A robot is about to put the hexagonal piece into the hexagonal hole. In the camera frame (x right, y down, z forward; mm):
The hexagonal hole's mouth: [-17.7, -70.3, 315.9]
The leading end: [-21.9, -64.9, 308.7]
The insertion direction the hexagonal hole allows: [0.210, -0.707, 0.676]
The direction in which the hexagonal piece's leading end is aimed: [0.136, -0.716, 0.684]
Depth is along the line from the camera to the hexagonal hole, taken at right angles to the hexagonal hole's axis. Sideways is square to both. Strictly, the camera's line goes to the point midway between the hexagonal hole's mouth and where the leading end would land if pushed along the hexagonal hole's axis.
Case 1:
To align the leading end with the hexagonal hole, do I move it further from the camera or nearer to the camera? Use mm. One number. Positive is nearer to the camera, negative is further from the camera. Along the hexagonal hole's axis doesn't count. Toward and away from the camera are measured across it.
-1

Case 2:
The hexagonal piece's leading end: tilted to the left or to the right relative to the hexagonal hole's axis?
Left

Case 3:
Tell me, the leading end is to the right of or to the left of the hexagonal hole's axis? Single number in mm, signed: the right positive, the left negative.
-3
